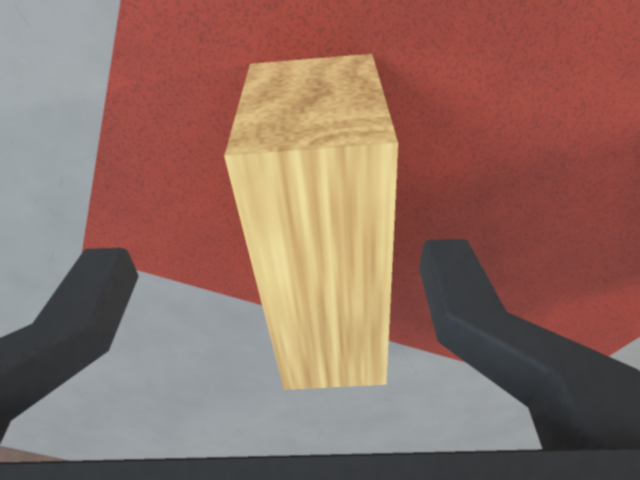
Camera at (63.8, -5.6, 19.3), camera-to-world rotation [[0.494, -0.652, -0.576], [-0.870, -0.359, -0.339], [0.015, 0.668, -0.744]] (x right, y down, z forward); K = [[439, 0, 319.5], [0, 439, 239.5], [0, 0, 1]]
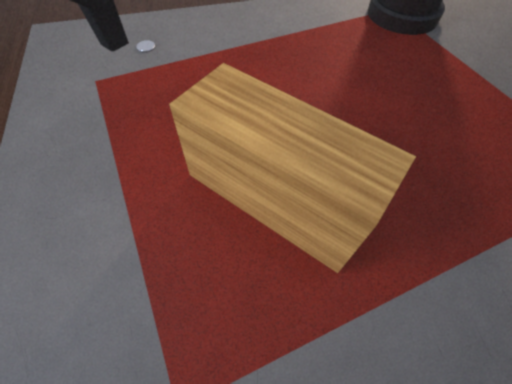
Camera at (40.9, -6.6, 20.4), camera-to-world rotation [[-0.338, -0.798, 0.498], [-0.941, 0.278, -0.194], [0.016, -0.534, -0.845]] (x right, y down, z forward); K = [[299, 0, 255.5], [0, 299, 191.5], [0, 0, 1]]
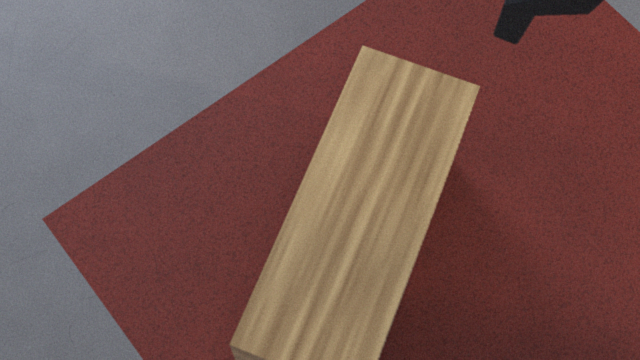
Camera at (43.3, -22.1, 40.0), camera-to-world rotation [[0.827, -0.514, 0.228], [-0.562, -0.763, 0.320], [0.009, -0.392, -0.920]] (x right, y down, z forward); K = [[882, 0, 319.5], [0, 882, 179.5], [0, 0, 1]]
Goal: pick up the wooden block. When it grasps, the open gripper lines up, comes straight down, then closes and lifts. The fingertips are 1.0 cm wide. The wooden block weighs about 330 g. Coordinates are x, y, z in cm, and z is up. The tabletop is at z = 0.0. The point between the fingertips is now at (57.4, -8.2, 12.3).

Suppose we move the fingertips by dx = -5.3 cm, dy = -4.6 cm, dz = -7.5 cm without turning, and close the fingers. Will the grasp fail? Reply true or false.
false

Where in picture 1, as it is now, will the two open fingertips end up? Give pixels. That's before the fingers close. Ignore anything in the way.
(256, 253) and (397, 249)
